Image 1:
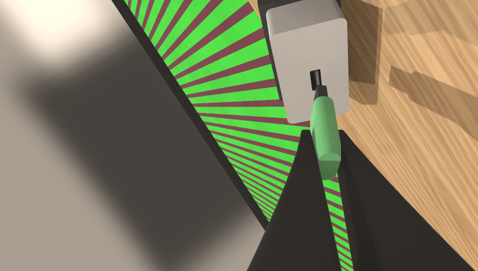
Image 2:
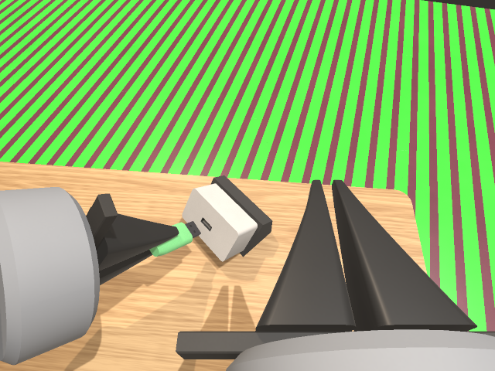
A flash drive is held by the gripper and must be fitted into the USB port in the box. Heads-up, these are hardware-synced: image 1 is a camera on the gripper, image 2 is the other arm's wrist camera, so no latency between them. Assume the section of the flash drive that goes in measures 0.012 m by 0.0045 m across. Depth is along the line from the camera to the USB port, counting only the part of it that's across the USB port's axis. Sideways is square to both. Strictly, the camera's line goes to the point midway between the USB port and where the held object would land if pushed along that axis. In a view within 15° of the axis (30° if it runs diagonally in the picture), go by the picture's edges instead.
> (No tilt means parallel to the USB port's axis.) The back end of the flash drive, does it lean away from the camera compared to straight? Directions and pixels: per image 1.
No
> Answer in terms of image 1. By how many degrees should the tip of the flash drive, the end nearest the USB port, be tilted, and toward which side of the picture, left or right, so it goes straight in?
5° to the left
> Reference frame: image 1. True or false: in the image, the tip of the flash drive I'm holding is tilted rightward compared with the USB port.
True
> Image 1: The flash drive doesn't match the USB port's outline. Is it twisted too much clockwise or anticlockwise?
clockwise
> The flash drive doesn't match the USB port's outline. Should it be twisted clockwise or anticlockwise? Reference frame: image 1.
anticlockwise
